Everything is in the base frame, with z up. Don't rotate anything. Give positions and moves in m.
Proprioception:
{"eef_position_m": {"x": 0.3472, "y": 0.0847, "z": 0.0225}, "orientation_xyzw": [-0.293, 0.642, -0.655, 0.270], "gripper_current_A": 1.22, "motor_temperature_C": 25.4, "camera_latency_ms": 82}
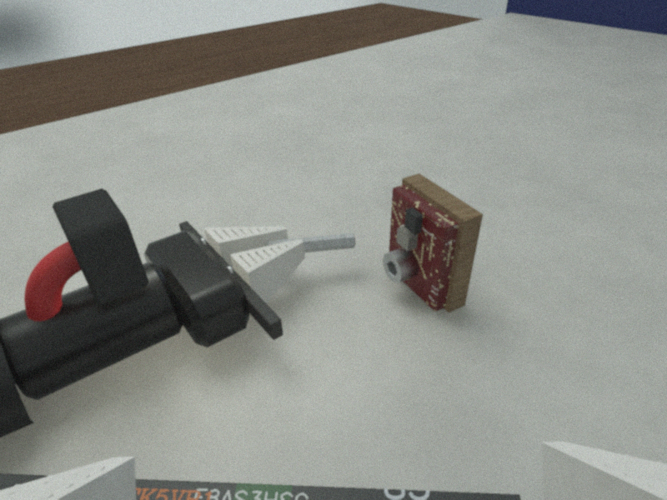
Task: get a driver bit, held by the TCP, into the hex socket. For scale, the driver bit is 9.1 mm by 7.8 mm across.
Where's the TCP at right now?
{"x": 0.3472, "y": 0.0847, "z": 0.0225}
